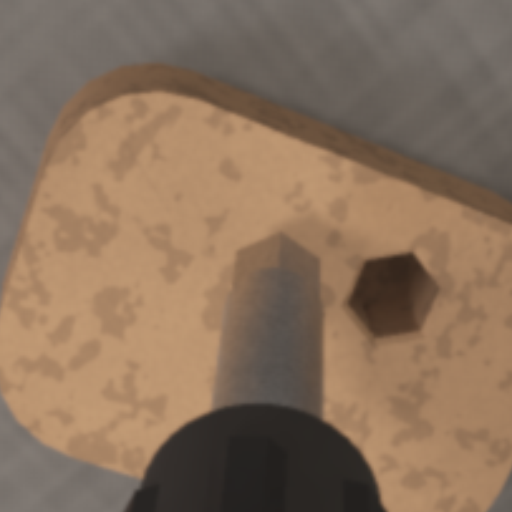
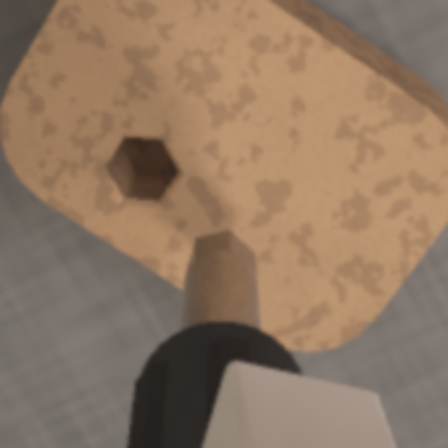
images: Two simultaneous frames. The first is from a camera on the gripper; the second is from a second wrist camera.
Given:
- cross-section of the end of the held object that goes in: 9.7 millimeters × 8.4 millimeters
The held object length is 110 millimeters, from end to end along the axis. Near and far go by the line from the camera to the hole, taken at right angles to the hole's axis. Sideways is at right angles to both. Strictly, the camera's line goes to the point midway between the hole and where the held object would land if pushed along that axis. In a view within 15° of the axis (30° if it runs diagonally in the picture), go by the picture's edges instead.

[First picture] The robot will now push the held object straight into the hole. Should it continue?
No. Swing the held object's tail end 7° right, pivoting on its leading end. Twist it 17° clockwise, as seen from its tail end. Shift the held object 10.7 mm right and 10.8 mm away from the camera. Then push it straight in.
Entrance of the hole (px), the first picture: (394, 298)
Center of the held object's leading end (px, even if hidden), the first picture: (276, 275)
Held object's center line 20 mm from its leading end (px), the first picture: (271, 361)
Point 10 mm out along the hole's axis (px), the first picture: (409, 331)
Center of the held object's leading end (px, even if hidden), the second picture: (220, 261)
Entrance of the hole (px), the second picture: (141, 170)
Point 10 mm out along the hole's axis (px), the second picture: (128, 192)
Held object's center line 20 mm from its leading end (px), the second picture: (221, 313)
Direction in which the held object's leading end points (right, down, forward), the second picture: [-0.03, -0.40, 0.92]
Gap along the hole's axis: 10.6 mm
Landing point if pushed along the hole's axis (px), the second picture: (230, 234)
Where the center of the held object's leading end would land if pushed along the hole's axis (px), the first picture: (267, 242)
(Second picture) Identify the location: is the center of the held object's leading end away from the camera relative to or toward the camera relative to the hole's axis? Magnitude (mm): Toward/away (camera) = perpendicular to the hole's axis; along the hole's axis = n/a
3.1 mm away
